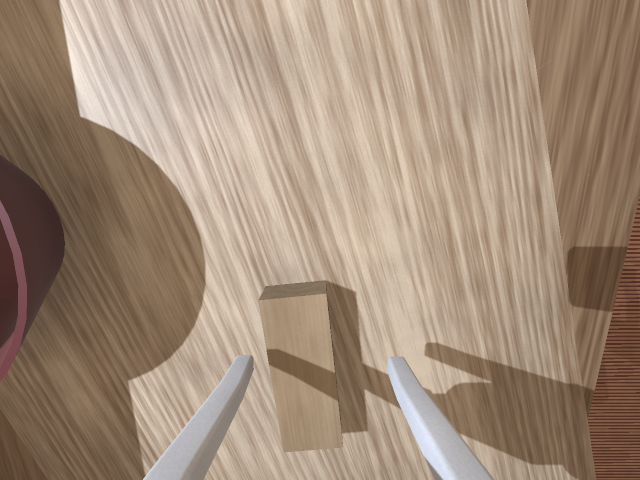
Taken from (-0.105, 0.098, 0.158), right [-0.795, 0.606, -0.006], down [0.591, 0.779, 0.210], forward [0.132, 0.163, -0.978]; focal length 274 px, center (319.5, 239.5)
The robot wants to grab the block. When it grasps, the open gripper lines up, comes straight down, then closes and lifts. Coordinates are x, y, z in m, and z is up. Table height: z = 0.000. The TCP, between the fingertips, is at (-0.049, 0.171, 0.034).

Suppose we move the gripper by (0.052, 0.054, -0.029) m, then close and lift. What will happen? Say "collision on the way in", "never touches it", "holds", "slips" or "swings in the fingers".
slips
